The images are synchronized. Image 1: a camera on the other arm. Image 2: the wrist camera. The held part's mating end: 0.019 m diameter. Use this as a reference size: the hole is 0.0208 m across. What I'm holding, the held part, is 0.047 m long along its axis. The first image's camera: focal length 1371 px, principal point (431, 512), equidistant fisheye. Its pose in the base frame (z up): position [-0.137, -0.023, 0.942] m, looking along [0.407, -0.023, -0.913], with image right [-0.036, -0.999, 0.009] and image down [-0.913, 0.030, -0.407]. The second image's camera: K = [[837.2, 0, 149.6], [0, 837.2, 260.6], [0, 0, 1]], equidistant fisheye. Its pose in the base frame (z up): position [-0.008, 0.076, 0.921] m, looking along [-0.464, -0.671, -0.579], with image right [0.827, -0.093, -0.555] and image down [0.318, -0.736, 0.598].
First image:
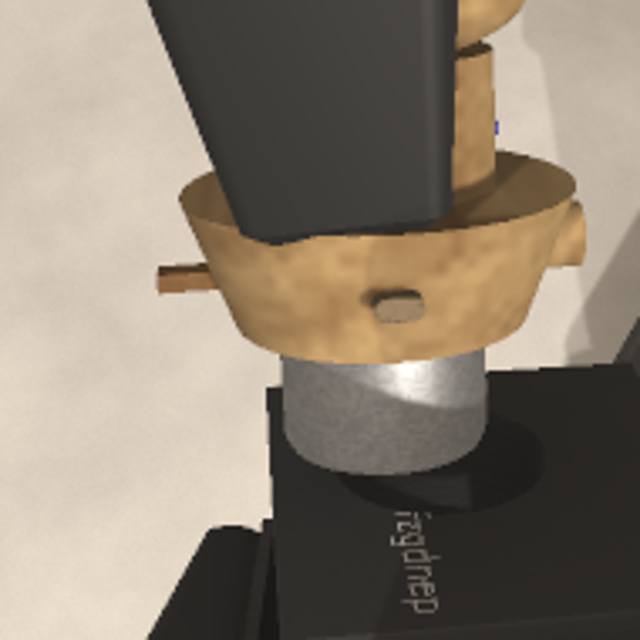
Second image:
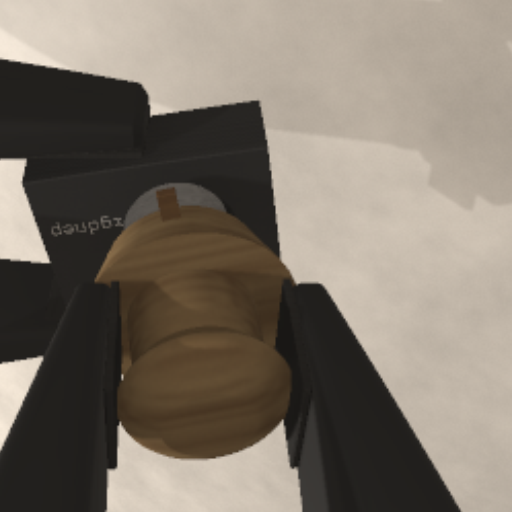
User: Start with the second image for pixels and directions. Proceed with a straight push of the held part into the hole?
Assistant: No. Swing the held part's tail end 5 degrees left, pivoting on its tip. Shift the held part 1 mm right and 5 mm away from the camera. Then slide it straight in.
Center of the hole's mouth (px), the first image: (439, 456)
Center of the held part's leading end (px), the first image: (385, 433)
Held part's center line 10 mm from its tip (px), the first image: (382, 334)
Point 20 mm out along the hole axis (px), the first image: (437, 265)
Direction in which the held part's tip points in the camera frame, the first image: [0.02, 0.89, 0.46]
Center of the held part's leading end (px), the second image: (175, 222)
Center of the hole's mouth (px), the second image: (183, 231)
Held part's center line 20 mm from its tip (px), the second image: (188, 298)
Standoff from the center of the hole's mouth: 3 mm
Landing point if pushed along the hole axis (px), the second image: (175, 210)
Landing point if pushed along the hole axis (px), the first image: (386, 464)
